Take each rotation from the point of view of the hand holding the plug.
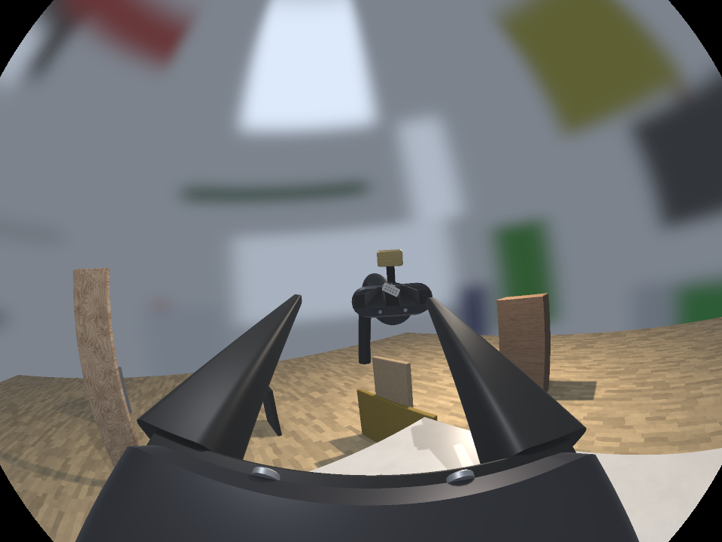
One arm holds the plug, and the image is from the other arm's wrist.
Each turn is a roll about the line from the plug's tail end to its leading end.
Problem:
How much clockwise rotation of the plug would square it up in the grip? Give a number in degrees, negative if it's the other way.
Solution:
+29
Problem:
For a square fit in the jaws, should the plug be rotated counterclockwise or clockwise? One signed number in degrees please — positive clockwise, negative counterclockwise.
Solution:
+29
